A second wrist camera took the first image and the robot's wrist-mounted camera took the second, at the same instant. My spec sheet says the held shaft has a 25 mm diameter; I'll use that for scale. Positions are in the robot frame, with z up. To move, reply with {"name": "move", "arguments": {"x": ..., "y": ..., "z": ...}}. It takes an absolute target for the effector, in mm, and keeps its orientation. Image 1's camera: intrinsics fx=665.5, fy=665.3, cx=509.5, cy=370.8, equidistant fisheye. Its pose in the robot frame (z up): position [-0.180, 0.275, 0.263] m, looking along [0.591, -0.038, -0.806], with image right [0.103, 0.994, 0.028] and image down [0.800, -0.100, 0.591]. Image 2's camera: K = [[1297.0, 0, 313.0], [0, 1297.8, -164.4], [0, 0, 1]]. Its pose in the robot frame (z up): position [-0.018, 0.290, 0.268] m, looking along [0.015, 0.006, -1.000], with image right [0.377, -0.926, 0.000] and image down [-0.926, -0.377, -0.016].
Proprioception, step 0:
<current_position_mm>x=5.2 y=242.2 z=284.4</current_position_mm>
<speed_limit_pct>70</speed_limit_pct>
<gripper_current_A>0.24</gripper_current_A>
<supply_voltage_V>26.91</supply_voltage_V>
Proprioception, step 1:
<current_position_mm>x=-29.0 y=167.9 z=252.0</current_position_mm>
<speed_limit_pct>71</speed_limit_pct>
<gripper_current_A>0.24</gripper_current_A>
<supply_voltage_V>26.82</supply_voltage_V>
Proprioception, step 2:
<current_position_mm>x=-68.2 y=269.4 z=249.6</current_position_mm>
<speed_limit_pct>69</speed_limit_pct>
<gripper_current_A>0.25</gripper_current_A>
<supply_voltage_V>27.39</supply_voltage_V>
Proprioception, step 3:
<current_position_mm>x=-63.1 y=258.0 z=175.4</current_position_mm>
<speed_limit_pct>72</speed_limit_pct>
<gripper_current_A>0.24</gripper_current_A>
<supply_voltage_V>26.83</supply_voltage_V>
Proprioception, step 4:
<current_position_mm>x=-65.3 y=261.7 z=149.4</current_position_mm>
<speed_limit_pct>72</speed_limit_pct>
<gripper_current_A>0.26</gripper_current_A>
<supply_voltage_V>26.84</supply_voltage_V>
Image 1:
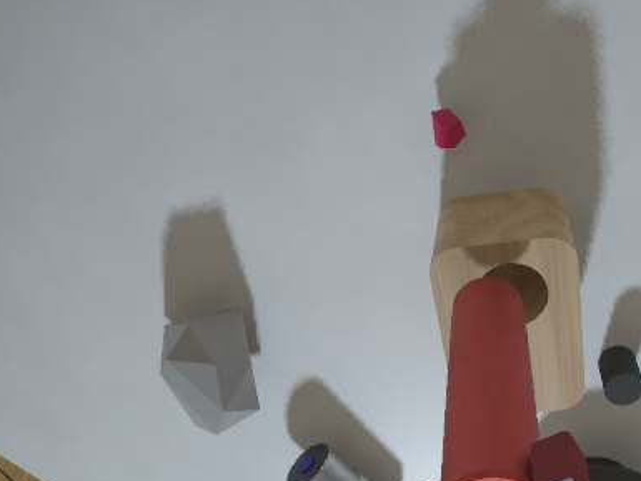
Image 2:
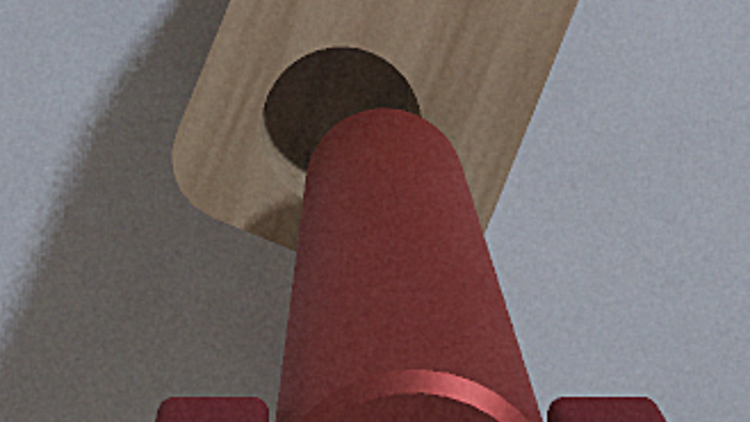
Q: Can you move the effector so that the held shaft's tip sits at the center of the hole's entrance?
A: {"name": "move", "arguments": {"x": -61.8, "y": 270.2, "z": 136.7}}

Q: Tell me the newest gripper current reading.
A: 0.26 A

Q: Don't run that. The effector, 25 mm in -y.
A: {"name": "move", "arguments": {"x": -65.3, "y": 236.7, "z": 149.4}}
